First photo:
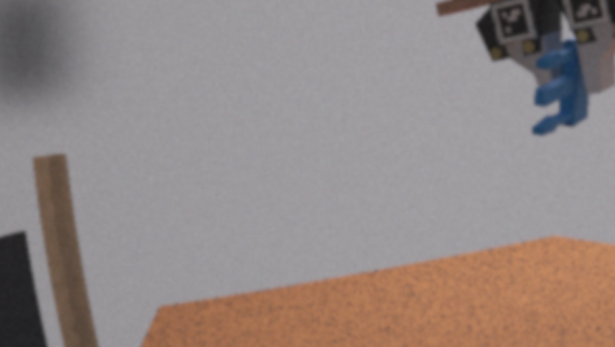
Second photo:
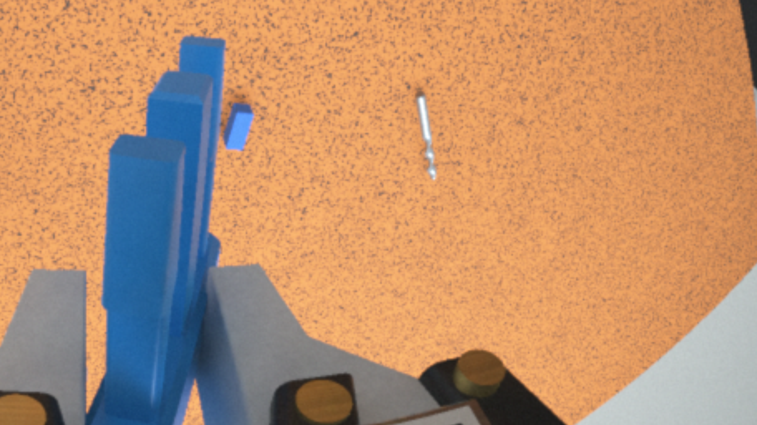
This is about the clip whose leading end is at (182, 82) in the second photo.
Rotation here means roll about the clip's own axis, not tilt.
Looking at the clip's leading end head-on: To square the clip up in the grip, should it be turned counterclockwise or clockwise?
Counterclockwise
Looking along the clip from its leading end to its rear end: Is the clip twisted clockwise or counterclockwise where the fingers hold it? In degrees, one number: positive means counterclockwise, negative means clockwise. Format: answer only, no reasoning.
-18
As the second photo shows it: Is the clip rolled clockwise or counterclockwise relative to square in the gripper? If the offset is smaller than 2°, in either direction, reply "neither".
Clockwise
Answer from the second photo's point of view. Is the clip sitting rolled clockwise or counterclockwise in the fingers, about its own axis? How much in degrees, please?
Clockwise, 18°
